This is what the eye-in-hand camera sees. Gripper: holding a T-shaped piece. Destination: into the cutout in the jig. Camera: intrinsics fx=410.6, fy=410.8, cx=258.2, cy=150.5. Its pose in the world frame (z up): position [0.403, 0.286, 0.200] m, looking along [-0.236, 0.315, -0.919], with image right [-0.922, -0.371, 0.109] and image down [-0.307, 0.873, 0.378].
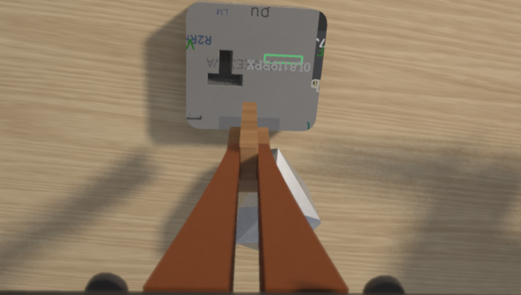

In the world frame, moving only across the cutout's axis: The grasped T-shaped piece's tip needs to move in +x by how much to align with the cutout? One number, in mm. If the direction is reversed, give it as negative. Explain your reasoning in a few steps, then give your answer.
Move right ≈ -8.0 mm, along [-0.93, -0.37, 0.00]
Move down in the image ≈ -15.5 mm, along [-0.37, 0.93, 0.00]
x: -8.0 × -0.93 + -15.5 × -0.37 = 13.2 mm
Answer: 13.2

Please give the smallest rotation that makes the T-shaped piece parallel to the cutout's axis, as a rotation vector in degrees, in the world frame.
[2, -5, 0]

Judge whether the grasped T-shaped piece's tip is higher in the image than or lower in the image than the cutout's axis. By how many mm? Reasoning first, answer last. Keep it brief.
Tip at (249, 120), cutout at (225, 68)
Gap along the axis ≈ 26.1 mm
Pushed straight in, it lands at (244, 102)
Its miss has a component of 34.4 px down in the image
Scale that way ≈ 2.22 px/mm
Offset = 34.4 / 2.22 = 15.5 mm
Answer: Lower, 15.5 mm

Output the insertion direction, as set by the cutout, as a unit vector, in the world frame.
[0.00, 0.00, -1.00]

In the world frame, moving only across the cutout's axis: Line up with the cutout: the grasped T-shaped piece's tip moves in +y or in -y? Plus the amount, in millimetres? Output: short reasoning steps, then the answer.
Move right ≈ -8.0 mm, along [-0.93, -0.37, 0.00]
Move down in the image ≈ -15.5 mm, along [-0.37, 0.93, 0.00]
y: -8.0 × -0.37 + -15.5 × 0.93 = -11.5 mm
Answer: -y, 11.5 mm

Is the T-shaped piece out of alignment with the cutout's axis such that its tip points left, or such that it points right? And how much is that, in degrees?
Right, 5 degrees

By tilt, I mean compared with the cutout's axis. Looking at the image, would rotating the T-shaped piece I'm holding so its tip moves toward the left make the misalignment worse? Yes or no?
No

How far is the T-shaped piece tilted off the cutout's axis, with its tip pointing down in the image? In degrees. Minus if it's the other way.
0
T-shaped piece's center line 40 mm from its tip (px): (248, 162)
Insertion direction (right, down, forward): [-0.11, -0.38, 0.92]
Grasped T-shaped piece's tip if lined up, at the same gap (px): (227, 81)
